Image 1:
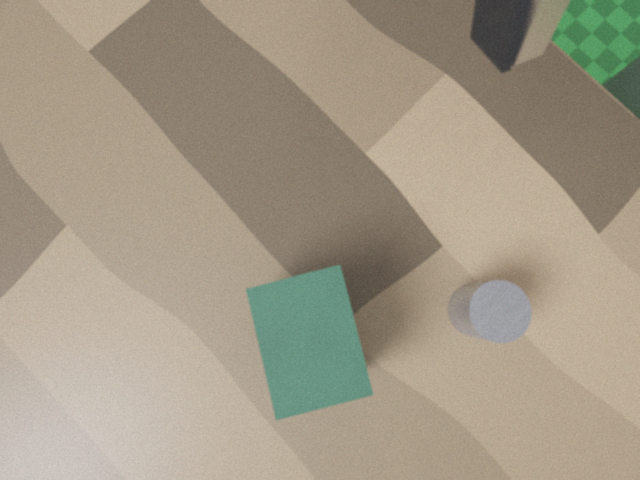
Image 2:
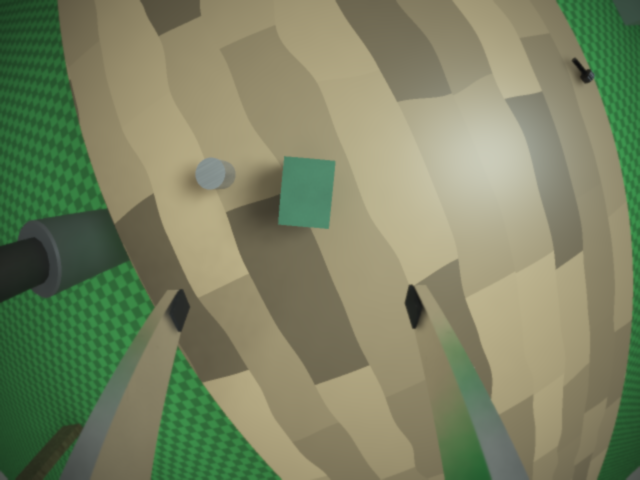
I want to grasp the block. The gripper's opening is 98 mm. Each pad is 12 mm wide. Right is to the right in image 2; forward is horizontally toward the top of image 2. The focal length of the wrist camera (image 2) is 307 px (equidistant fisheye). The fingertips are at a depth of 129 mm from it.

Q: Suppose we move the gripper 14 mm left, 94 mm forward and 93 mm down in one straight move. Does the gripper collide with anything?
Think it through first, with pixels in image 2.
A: Path of the gripper's tip: (293, 298) to (282, 121)
Height above the table: 134 mm to 41 mm
Nothing is in the way.
Answer: No
